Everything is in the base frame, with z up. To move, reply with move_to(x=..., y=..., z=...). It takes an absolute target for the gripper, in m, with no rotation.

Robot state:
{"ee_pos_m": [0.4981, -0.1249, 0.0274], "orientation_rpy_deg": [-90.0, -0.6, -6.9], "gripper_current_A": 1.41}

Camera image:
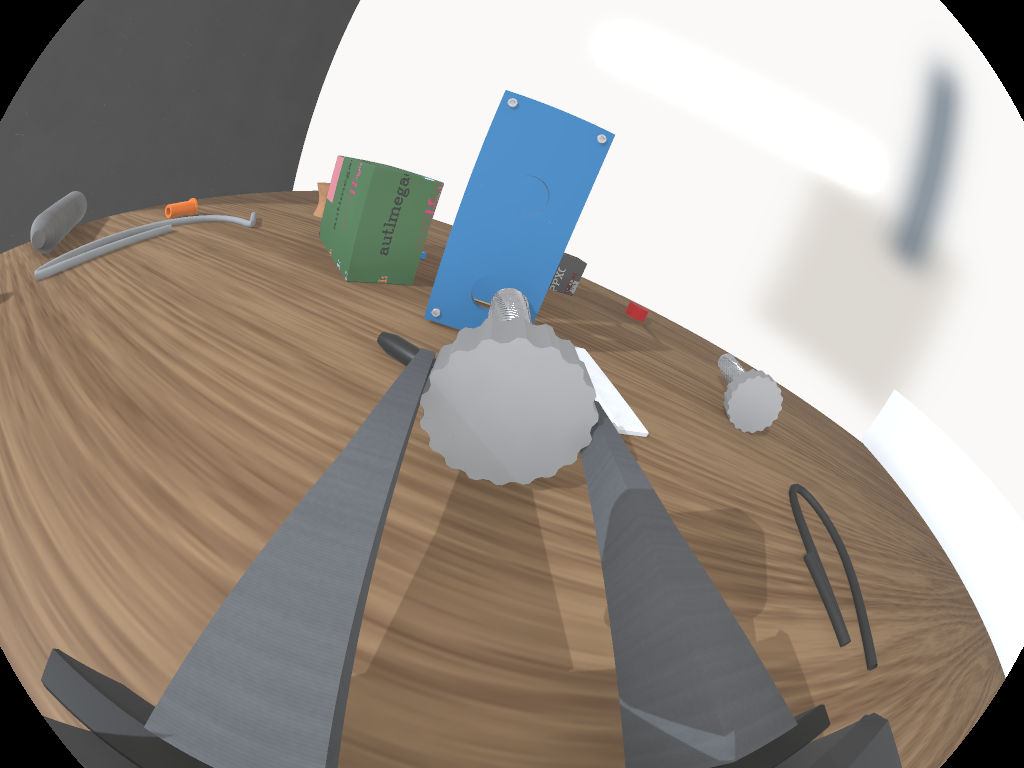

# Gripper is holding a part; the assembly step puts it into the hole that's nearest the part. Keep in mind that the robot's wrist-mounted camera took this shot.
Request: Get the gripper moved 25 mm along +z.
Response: move_to(x=0.4981, y=-0.1249, z=0.0524)
